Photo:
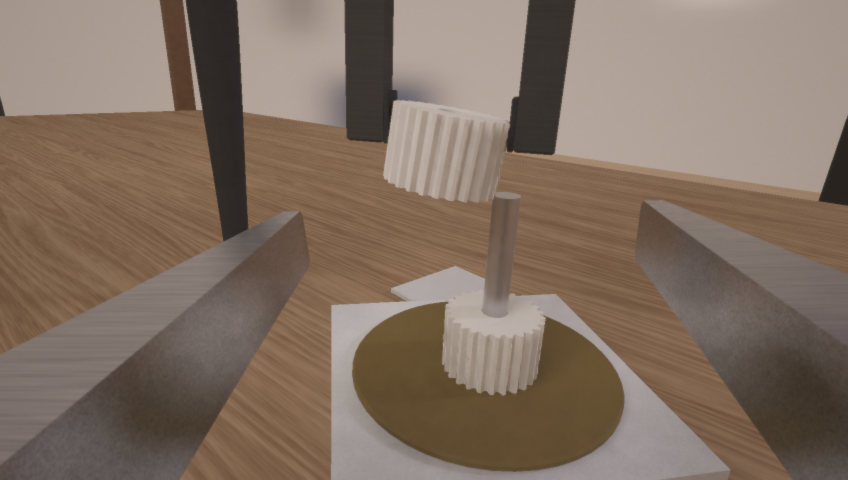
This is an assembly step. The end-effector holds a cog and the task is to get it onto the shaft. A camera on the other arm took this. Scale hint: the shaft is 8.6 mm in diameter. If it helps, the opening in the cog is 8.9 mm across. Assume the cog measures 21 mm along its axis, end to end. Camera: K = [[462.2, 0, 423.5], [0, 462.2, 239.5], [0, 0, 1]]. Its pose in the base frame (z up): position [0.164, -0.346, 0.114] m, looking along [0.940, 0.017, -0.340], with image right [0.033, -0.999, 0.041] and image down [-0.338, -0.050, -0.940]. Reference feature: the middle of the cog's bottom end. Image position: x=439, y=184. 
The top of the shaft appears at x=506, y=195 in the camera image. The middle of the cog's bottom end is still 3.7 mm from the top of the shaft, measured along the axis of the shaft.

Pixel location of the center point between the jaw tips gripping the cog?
x=448, y=145

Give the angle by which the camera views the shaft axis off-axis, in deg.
76

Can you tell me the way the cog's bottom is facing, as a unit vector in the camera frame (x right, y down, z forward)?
[-0.17, 0.92, 0.35]

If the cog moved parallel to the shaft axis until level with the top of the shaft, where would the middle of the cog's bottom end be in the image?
x=438, y=196

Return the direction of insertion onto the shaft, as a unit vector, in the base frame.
[0.00, 0.00, -1.00]

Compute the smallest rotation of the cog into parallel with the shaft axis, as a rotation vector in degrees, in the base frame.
[-7, 1, 0]

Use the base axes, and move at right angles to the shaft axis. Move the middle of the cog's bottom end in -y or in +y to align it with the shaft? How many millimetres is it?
21.0 mm -y

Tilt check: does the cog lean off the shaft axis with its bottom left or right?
Left

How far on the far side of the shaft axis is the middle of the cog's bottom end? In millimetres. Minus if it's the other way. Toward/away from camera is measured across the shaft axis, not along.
-7.3

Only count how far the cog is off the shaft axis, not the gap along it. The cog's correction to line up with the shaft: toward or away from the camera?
Away

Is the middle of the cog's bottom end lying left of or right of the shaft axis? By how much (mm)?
20.4 mm left

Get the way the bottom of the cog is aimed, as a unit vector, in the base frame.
[0.01, 0.13, -0.99]
